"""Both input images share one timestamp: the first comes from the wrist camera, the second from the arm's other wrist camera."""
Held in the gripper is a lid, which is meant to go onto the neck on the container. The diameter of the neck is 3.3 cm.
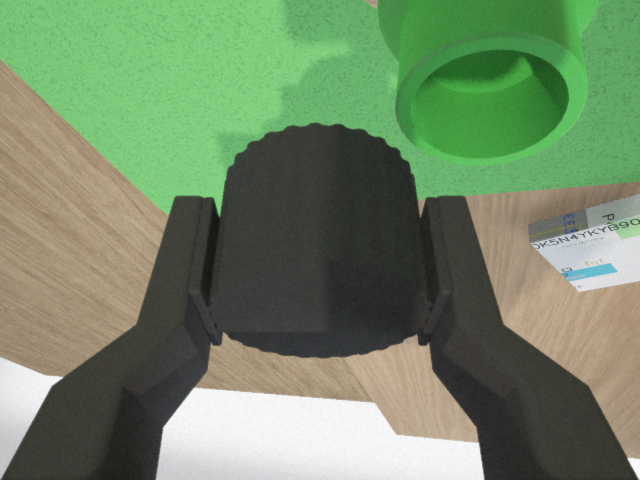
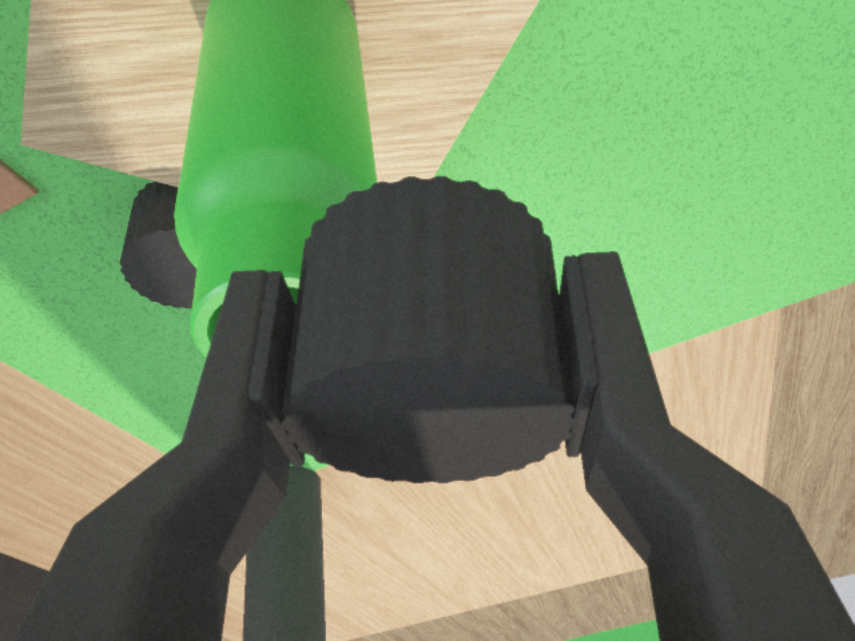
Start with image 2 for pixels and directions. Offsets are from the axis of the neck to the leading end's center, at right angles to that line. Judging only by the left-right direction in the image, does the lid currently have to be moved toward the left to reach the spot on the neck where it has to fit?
Yes
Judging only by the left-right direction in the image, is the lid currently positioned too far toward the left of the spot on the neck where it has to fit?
No
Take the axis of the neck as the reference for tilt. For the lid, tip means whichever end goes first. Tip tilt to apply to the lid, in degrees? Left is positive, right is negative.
+7°
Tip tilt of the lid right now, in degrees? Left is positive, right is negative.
-7°
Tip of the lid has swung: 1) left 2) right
2
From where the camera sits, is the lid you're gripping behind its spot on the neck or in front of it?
In front
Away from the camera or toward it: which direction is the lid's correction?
Away from the camera.
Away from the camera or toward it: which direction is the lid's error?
Toward the camera.
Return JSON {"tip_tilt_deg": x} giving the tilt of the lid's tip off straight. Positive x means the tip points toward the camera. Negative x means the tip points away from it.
{"tip_tilt_deg": 6}
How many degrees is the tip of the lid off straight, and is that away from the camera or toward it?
6°, toward the camera
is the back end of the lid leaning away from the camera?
yes
